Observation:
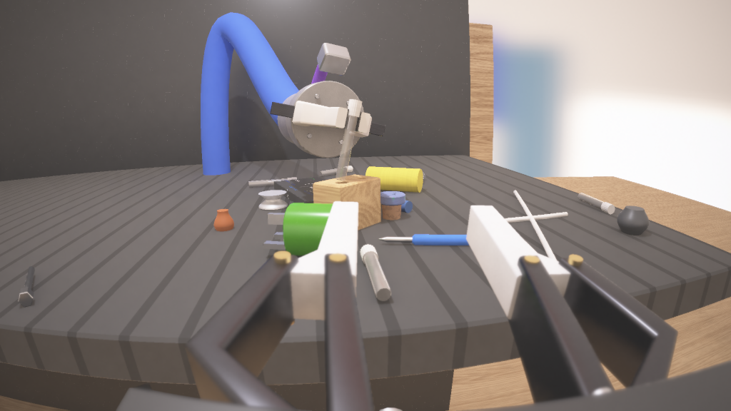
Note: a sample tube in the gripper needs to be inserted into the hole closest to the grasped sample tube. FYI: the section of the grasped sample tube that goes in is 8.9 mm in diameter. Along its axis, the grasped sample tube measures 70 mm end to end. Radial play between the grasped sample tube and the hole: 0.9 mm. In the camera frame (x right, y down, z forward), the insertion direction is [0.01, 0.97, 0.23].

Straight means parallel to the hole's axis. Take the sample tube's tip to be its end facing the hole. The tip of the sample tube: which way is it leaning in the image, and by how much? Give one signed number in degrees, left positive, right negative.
12°
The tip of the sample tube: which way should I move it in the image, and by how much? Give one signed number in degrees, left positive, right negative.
-12°
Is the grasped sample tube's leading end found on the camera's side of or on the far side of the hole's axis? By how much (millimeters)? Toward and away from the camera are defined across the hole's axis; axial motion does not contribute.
Can't tell exactly from this view: somewhere between 13 mm to the camera's side and 8 mm to the far side. I'd look again from closer, or from another side.
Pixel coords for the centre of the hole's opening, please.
[342, 182]
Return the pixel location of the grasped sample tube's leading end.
[340, 179]
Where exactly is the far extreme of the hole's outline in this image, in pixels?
[342, 181]
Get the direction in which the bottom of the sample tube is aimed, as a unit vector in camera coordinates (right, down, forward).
[-0.19, 0.97, 0.14]
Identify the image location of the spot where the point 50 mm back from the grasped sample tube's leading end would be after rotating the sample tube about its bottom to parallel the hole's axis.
[339, 121]
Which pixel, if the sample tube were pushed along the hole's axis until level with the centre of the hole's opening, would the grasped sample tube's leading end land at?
[340, 182]
